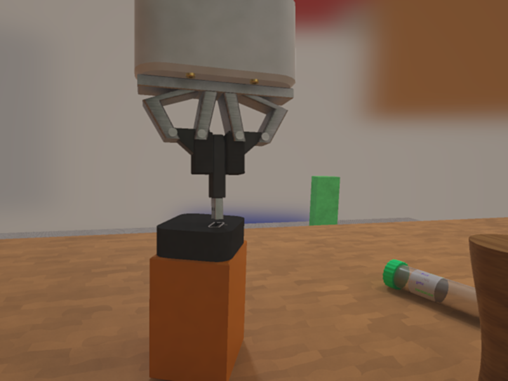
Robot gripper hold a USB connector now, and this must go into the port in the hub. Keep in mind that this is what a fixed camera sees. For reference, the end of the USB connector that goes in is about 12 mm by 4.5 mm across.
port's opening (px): [216, 224]
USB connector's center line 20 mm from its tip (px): [216, 183]
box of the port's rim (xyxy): [209, 222, 223, 227]
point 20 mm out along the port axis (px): [217, 189]
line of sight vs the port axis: 78°
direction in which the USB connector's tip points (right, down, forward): [0.00, 1.00, -0.01]
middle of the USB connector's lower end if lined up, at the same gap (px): [216, 219]
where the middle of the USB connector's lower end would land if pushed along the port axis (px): [216, 224]
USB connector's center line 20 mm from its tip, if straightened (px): [217, 183]
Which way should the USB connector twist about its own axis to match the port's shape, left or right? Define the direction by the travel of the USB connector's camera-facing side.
left
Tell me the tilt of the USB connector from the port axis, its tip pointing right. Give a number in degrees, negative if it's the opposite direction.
1
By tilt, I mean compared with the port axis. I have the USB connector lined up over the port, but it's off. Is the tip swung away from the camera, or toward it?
Toward the camera.
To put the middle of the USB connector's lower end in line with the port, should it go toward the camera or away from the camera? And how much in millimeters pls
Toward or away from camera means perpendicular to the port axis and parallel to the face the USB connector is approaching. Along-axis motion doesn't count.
Hard to tell from this view: somewhere between 4 mm toward and 8 mm away. I'd look again from closer, or from another side.
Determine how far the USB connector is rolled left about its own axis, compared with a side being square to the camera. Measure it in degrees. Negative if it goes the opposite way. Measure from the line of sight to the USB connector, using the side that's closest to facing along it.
-11
